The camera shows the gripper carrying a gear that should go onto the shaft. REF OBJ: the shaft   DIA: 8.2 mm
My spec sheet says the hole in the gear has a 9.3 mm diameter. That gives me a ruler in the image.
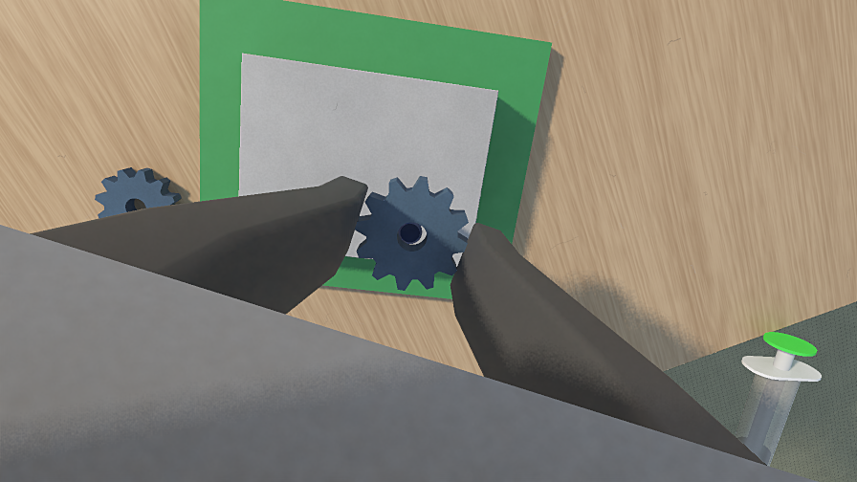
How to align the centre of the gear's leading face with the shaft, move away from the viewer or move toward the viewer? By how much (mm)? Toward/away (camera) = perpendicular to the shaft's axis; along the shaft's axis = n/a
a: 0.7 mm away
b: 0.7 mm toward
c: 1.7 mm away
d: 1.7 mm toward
c
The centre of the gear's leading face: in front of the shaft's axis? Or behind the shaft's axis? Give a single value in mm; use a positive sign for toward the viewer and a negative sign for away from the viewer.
1.7
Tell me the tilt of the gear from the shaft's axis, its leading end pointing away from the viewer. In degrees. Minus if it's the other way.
2
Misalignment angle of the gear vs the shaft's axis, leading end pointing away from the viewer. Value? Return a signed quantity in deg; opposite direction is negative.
2
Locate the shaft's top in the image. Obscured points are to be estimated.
(409, 233)
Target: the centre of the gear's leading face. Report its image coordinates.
(412, 230)
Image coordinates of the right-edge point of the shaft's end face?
(419, 232)
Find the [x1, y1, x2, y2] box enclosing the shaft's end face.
[400, 223, 419, 242]
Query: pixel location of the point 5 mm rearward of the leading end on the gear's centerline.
(412, 234)
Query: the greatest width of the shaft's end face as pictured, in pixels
20
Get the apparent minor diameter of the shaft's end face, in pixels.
19
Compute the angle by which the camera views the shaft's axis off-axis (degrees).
16
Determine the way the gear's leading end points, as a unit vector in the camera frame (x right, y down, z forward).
[0.00, -0.28, 0.96]
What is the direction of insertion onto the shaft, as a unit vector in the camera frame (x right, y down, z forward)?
[-0.05, -0.30, 0.95]
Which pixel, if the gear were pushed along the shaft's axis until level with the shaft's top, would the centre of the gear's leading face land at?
(412, 227)
